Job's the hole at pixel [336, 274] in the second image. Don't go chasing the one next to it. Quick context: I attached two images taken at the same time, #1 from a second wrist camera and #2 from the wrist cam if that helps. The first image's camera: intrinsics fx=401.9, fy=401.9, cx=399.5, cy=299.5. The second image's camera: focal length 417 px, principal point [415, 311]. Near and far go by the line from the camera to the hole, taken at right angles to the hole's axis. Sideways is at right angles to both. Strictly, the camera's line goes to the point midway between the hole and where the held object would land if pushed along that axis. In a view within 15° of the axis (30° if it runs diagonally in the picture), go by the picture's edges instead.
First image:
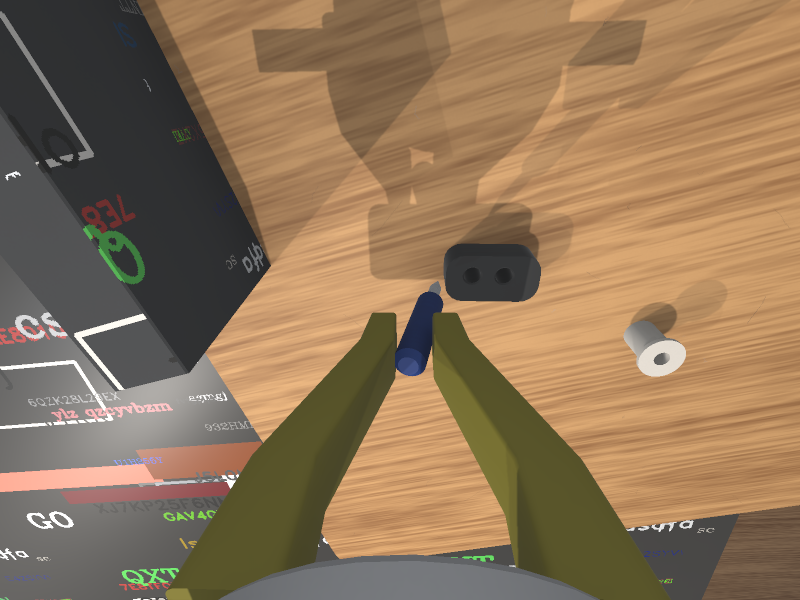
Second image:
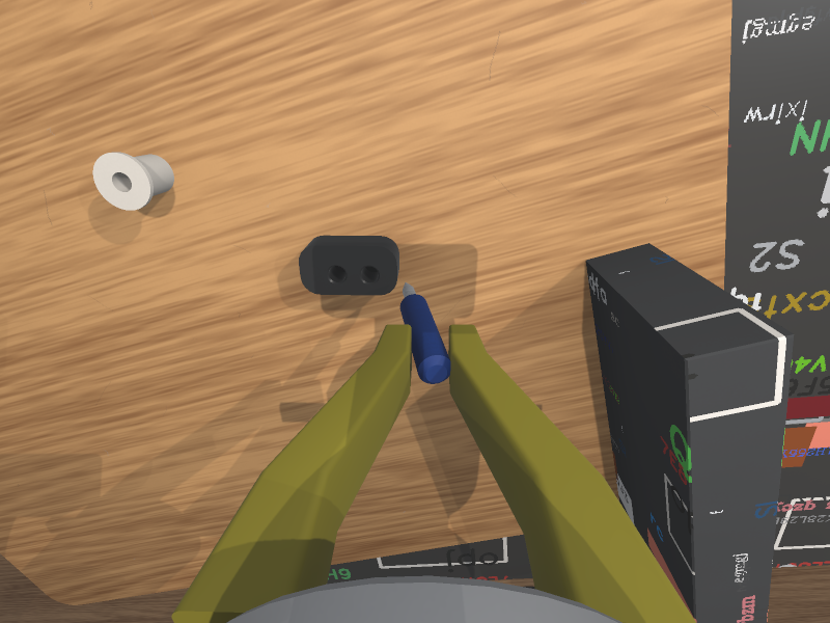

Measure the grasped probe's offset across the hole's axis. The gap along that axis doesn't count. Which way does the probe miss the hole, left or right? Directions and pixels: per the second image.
right
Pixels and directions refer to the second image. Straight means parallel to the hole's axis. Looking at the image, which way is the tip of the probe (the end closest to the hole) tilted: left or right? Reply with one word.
left
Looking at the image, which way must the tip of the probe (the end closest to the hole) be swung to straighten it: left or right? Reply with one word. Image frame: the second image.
right
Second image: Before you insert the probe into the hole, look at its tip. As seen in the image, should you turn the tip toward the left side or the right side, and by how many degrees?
The right side, 11 degrees
